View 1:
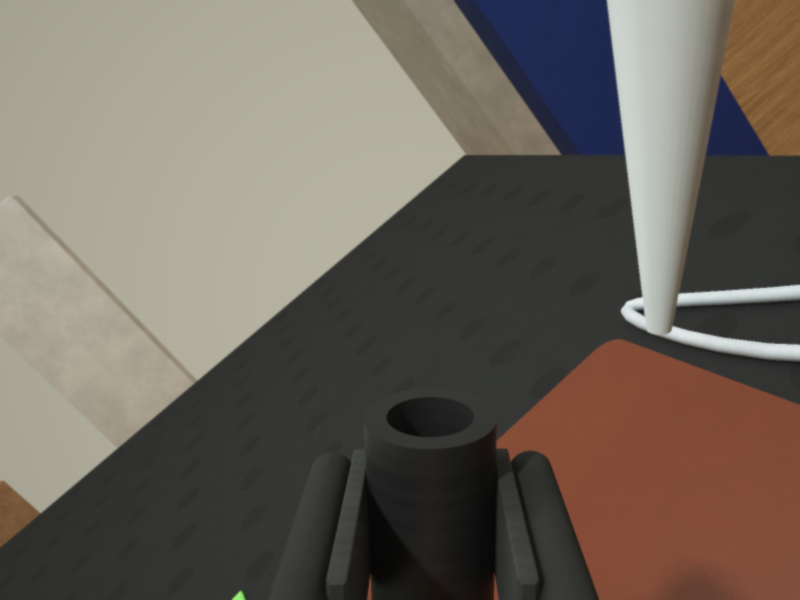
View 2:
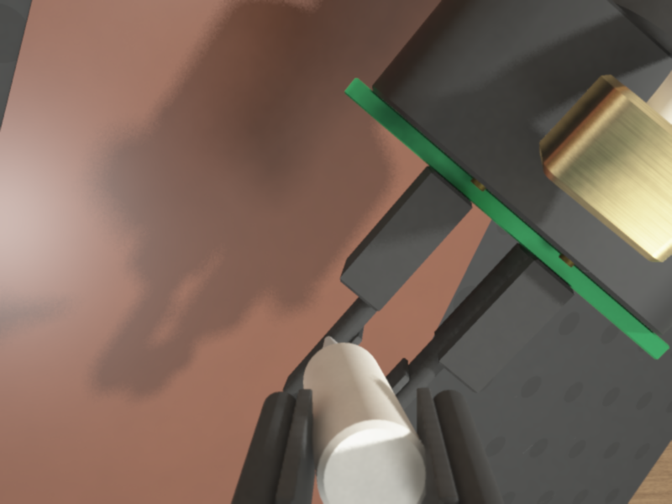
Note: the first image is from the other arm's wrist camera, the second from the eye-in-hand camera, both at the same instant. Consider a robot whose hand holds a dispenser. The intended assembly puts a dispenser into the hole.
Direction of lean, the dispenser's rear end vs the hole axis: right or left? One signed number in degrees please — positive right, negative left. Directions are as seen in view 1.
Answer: -4

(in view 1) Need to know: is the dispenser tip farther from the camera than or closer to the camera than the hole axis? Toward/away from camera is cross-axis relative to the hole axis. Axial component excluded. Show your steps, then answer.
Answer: View 1: tip at [659, 329], hole at [430, 416]
View 2: tip at [328, 340], hole at [331, 423]
Let g be the gap along the axis, d the offset away from view 1's camera, and s the offset to the right in view 1
s ≈ 24.9 mm
In view 1 it looks 7.9 mm out along the axis: 0.89 g + 0.45 d - 0.06 s = 7.9
In view 2 it looks -3.3 mm across the axis (right is positive): -0.66 d - 0.75 s = -3.3
Solving: g = 22.3 mm, d = -23.3 mm
So: Closer

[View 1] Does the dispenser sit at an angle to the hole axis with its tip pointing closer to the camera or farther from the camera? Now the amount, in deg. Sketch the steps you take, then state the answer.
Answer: If it were straight, the dispenser would be seen about 70° from end-on
It's seen about 63° from end-on
Its rear end leans 70 - 63 = 7° closer to the camera, so its tip points farther from the camera
So: Farther, 7°
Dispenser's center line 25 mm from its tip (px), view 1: [668, 53]
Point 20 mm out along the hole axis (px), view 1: [428, 275]
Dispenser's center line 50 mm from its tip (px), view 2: [348, 399]
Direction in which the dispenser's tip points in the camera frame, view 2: [-0.10, -0.10, 0.99]
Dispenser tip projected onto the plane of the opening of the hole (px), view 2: [332, 321]
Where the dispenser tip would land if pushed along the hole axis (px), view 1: [642, 530]

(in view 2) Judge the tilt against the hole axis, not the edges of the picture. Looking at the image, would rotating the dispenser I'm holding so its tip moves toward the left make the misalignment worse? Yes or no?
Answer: Yes
